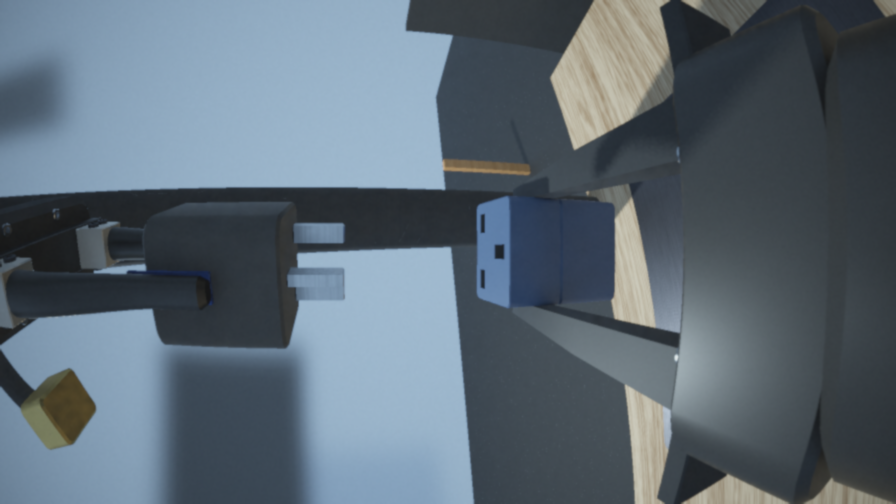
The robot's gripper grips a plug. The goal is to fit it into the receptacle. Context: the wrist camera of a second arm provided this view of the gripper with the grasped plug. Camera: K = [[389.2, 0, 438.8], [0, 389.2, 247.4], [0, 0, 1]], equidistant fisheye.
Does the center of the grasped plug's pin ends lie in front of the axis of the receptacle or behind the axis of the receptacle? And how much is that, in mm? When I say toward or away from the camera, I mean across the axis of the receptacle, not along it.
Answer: 0 mm

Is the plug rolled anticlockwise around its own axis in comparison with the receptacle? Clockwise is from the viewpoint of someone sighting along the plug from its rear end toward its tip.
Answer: No

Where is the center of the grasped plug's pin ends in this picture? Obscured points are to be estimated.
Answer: [344, 270]

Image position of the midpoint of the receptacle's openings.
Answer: [491, 251]

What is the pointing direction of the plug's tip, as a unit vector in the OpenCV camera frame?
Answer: [0.97, 0.00, 0.24]

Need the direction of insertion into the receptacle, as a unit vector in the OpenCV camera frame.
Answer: [0.97, 0.00, 0.24]

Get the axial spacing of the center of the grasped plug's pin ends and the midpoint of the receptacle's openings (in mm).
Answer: 54

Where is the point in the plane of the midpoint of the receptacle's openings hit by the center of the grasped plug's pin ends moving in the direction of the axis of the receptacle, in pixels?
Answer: [491, 268]

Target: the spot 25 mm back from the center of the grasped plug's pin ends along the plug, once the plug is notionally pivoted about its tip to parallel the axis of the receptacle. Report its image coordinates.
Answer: [273, 270]

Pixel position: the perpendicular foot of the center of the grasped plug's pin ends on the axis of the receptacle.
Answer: [344, 251]
